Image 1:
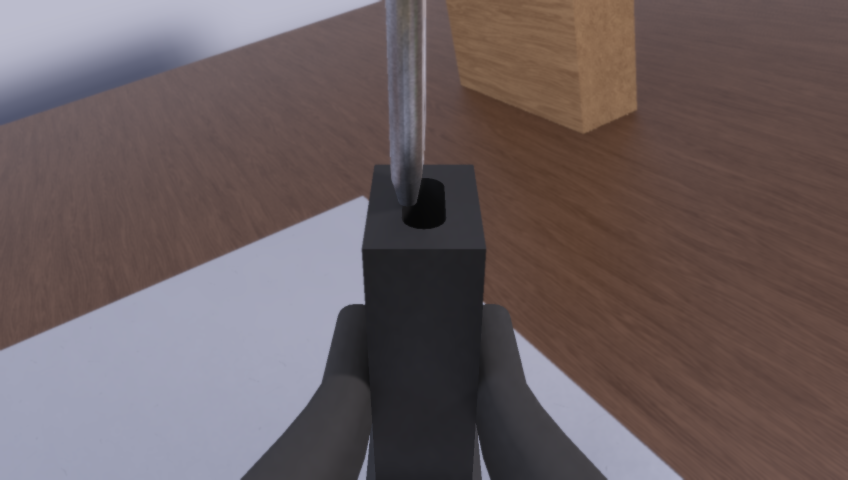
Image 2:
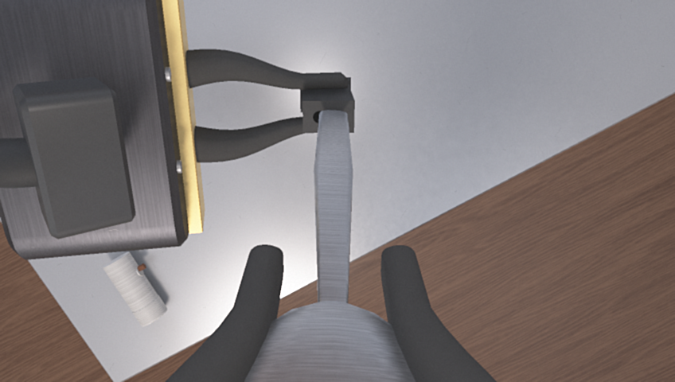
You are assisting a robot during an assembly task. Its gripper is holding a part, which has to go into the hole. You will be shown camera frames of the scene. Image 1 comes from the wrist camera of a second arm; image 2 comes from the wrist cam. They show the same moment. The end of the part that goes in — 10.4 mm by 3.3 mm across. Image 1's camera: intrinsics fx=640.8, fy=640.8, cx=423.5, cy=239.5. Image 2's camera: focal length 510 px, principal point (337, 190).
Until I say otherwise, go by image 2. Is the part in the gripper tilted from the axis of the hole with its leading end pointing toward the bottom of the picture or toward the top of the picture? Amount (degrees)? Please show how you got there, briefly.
Leading end at (333, 112)
50 mm back along its center line: (333, 157)
If it were straight, that would be at (341, 156)
The difference has a component of 0.4 px toward the bottom of the picture
At about 3.34 px/mm, that's 0.4 / 3.34 = 0.1 mm
Its rear end leans asin(0.1 / 50) = 0° that way
So: 0 degrees

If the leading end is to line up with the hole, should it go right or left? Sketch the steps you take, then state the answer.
Leading end at (333, 112), hole at (328, 117)
Gap along the axis ≈ 0.3 mm
Pushed straight in, it lands at (333, 112)
Its miss has a component of 4.8 px right
Scale that way ≈ 2.67 px/mm
Offset = 4.8 / 2.67 = 1.8 mm
So: Left

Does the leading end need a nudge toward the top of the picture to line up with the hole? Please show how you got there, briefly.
Leading end at (333, 112), hole at (328, 117)
Gap along the axis ≈ 0.3 mm
Pushed straight in, it lands at (333, 112)
Its miss has a component of 4.4 px toward the top of the picture
Scale that way ≈ 2.61 px/mm
Offset = 4.4 / 2.61 = 1.7 mm
So: No

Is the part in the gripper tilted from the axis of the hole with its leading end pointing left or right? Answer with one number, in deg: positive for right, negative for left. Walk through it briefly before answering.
Leading end at (333, 112)
50 mm back along its center line: (333, 157)
If it were straight, that would be at (341, 156)
The difference has a component of 8.5 px left
At about 3.52 px/mm, that's 8.5 / 3.52 = 2.4 mm
Its rear end leans asin(2.4 / 50) = 3° that way, so its leading end points right
So: +3

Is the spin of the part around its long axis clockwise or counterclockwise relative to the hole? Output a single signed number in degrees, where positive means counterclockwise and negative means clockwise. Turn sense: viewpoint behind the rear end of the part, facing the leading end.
-3

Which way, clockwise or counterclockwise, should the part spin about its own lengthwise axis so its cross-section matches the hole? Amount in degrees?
Counterclockwise, 3 degrees

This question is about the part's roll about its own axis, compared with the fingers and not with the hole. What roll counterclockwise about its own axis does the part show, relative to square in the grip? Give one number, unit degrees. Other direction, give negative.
-3

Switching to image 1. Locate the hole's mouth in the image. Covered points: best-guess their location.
(424, 201)

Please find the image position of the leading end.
(409, 191)

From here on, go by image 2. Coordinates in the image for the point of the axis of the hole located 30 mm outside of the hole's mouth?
(332, 141)

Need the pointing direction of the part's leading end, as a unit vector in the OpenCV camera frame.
[-0.01, -0.39, 0.92]

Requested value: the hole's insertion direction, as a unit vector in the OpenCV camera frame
[-0.05, -0.39, 0.92]

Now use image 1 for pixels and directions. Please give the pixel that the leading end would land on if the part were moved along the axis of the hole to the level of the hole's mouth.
(409, 194)
